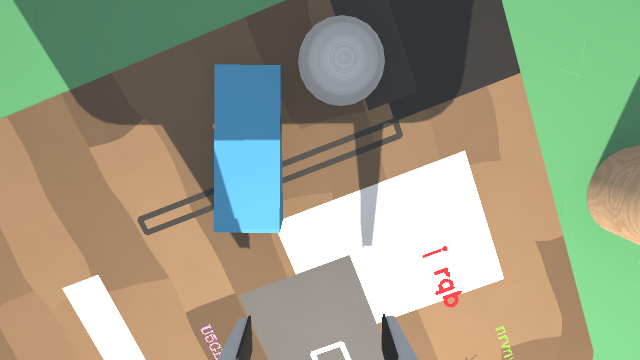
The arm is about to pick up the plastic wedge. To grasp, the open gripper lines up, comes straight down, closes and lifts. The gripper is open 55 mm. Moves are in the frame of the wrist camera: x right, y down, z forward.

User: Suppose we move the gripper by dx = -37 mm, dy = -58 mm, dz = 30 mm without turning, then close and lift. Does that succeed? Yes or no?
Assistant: Yes

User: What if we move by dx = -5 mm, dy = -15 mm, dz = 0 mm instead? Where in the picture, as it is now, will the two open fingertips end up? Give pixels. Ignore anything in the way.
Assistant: (241, 298) and (370, 296)

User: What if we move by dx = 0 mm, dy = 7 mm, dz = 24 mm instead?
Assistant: (260, 326) and (372, 325)

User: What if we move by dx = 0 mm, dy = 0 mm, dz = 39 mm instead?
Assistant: (265, 302) and (369, 301)

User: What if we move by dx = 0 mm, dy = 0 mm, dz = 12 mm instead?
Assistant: (256, 322) and (377, 320)
